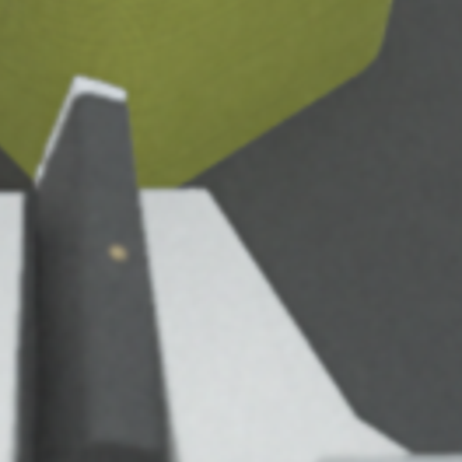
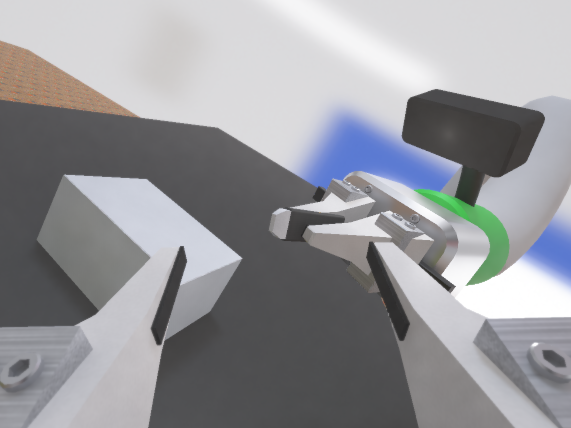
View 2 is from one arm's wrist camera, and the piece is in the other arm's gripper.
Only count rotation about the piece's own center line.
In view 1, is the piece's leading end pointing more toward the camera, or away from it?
Away

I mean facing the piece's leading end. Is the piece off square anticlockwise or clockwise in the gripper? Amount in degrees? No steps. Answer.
Anticlockwise, 19°

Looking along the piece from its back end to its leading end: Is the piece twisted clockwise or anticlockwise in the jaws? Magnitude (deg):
Clockwise, 19°

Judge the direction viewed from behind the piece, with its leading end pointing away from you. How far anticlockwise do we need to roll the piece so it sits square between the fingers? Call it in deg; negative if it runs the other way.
19
